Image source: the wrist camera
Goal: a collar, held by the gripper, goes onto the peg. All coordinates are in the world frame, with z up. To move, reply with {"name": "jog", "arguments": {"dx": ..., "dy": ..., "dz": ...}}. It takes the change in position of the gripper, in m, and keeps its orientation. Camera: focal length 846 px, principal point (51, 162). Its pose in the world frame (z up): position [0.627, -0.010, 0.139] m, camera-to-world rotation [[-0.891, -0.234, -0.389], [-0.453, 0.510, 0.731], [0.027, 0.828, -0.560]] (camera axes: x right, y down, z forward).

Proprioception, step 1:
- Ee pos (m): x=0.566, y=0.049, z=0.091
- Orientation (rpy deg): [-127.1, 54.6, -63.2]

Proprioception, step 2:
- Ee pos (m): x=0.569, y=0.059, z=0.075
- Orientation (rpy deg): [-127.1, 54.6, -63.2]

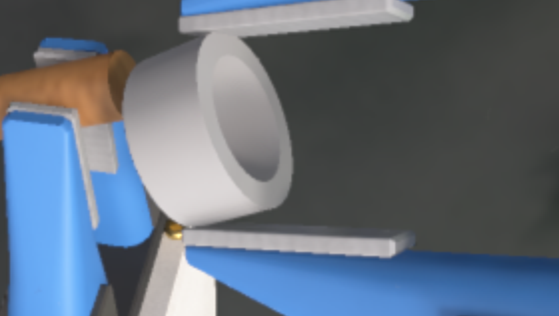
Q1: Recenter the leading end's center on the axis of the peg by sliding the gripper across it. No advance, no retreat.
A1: {"name": "jog", "arguments": {"dx": 0.002, "dy": -0.003, "dz": -0.008}}

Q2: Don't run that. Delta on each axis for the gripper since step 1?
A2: x=0.003, y=0.010, z=-0.016

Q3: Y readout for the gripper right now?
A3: 0.059
